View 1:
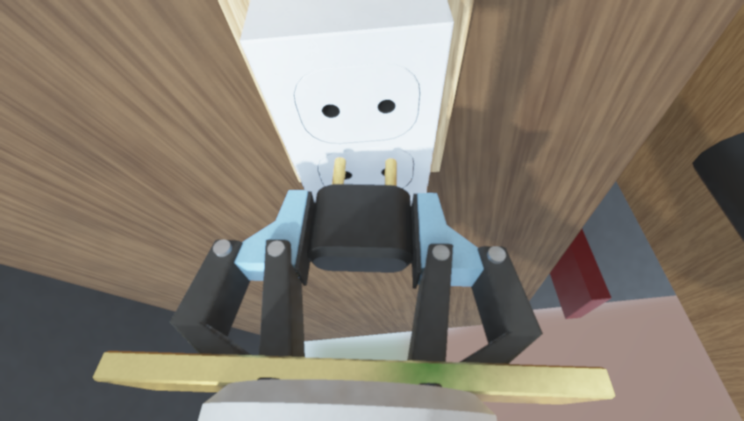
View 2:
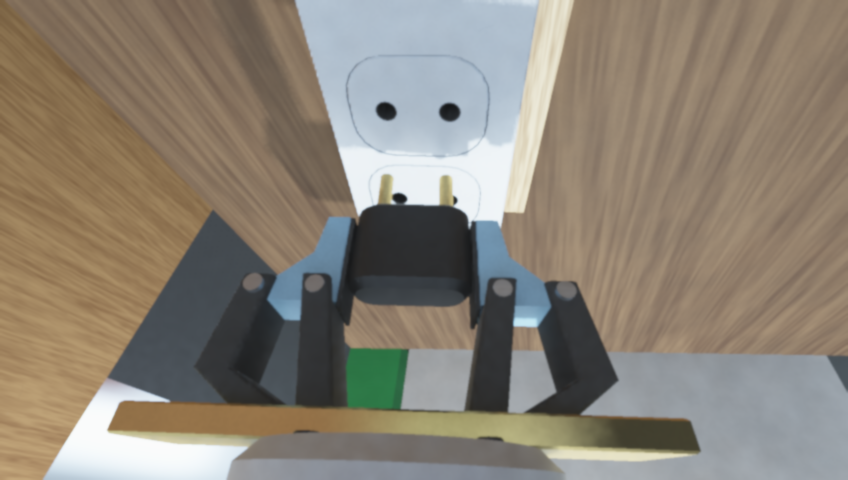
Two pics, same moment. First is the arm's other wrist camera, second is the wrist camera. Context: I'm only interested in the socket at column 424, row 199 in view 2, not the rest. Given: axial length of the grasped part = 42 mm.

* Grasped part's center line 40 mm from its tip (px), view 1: (360, 257)
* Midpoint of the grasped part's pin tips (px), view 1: (365, 160)
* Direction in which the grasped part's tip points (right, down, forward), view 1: [0.03, -0.83, 0.56]
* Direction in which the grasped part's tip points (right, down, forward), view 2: [0.03, -0.83, 0.56]
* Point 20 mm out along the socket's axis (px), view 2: (418, 241)

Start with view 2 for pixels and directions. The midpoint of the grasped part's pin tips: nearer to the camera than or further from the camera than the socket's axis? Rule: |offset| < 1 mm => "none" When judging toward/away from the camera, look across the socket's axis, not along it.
Nearer

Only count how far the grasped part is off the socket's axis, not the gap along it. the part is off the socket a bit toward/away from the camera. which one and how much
toward, 18 mm
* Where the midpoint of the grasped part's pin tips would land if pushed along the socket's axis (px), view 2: (419, 161)
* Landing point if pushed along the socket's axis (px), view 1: (364, 144)

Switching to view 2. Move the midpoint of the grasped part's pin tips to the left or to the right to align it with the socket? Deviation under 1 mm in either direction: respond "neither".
Right

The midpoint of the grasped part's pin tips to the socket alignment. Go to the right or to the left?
Right
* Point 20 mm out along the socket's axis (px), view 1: (360, 154)

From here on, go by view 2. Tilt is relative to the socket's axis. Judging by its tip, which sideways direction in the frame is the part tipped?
Left

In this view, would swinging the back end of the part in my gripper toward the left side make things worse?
No
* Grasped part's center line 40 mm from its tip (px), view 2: (410, 289)
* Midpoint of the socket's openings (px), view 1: (358, 108)
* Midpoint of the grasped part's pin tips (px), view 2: (416, 177)

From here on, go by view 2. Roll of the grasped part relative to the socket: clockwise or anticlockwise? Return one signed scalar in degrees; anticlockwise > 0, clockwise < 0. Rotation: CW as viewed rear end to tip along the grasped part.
-3

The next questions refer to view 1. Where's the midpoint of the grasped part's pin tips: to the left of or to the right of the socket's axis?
Right

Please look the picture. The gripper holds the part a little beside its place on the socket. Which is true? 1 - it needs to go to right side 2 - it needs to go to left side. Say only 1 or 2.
2

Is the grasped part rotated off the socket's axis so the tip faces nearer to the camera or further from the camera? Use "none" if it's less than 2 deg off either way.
Further
